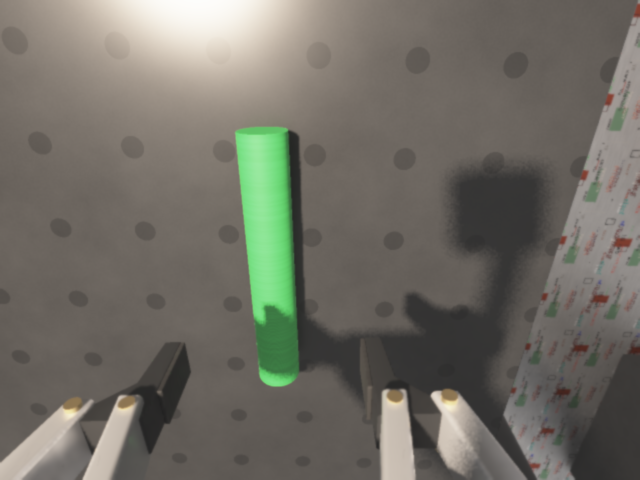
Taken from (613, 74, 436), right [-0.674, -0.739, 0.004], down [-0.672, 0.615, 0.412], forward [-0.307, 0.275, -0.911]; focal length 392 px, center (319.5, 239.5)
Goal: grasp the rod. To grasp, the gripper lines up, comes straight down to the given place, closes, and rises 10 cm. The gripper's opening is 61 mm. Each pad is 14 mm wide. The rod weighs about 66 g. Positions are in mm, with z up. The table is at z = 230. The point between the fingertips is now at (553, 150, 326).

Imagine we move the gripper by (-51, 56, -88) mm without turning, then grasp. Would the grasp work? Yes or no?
Yes
